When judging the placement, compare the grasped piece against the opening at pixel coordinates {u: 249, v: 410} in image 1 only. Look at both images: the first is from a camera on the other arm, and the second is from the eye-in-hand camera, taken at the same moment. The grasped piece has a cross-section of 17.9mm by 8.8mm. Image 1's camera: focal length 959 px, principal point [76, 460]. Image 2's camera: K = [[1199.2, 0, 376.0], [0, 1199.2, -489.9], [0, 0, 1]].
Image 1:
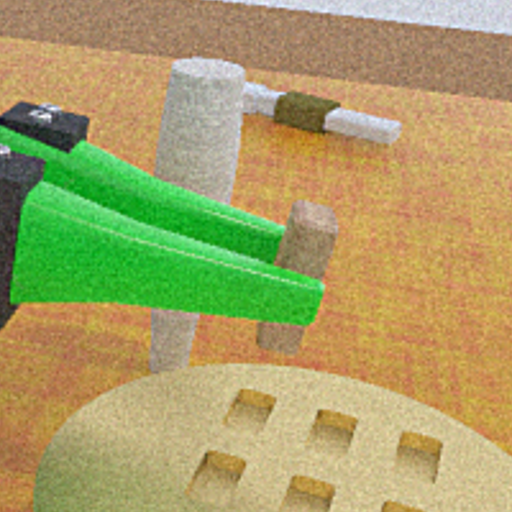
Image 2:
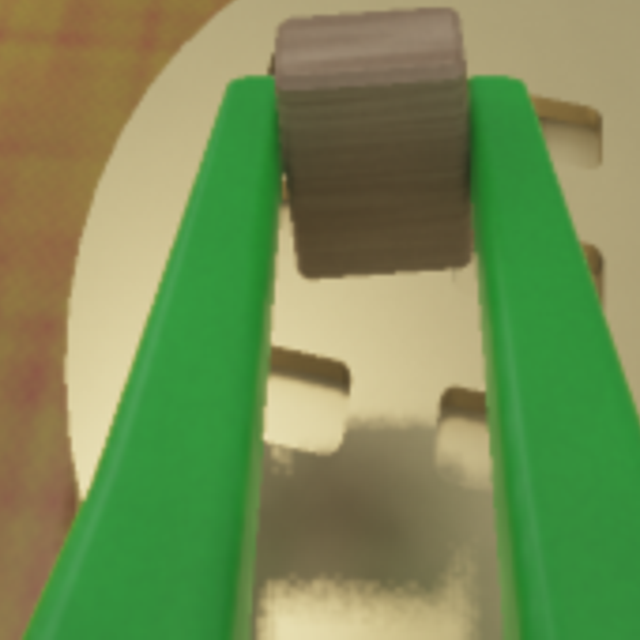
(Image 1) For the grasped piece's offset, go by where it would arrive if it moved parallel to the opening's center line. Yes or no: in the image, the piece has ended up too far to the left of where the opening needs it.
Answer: No
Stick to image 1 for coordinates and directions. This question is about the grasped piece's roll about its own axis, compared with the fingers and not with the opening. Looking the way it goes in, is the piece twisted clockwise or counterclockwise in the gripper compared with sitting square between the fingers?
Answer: It's twisted counterclockwise in the gripper.
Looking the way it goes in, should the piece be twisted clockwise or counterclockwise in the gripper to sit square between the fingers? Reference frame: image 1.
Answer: It should be twisted clockwise in the gripper.
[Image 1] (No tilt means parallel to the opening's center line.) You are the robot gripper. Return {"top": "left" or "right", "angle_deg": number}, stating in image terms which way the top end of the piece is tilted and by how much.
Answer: {"top": "right", "angle_deg": 6}
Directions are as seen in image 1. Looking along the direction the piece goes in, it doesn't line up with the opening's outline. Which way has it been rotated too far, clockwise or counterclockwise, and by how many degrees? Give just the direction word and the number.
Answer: counterclockwise 11
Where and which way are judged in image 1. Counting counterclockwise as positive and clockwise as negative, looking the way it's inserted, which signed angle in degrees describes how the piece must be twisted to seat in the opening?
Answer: -11°
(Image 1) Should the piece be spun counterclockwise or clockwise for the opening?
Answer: Clockwise
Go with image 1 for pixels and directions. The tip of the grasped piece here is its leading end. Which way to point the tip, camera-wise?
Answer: Away from the camera.
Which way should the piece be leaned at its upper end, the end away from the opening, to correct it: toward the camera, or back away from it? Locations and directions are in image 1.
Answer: Toward the camera
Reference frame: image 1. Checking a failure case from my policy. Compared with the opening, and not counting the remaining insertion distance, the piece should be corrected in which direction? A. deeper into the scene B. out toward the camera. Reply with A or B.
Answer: A
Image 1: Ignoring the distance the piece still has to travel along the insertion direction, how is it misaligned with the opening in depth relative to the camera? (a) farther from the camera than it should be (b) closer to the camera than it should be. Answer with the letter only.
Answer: b
